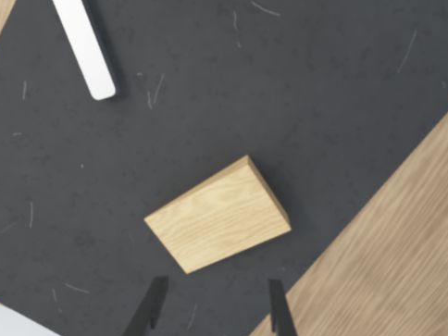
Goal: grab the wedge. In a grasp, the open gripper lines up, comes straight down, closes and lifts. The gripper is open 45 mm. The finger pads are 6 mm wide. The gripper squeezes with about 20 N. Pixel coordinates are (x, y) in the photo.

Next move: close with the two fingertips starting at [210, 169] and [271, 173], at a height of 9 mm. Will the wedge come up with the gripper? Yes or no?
No
